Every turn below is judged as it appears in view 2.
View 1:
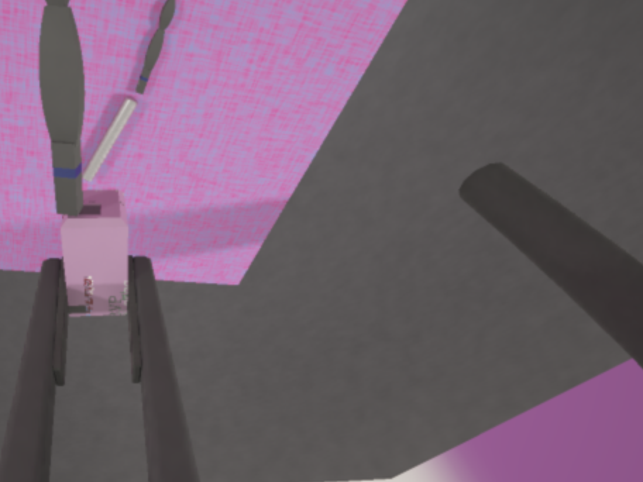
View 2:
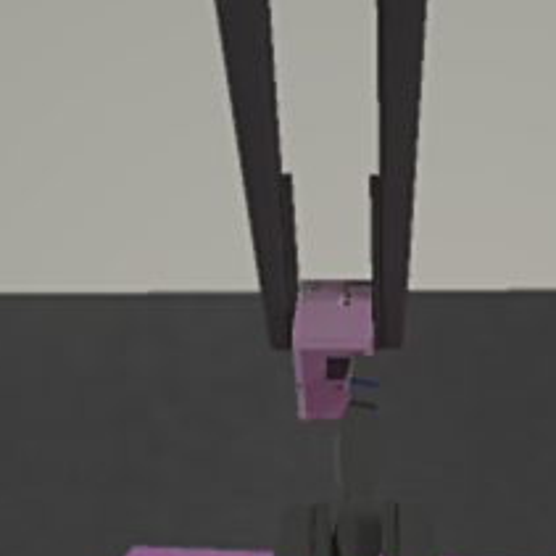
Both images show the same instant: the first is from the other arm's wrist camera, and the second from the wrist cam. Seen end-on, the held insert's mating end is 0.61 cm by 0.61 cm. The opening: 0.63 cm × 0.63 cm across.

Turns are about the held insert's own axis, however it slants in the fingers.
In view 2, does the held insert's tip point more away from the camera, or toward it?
Away

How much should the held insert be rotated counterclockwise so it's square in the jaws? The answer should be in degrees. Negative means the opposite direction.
+14

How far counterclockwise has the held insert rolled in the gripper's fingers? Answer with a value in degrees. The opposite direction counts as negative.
-14
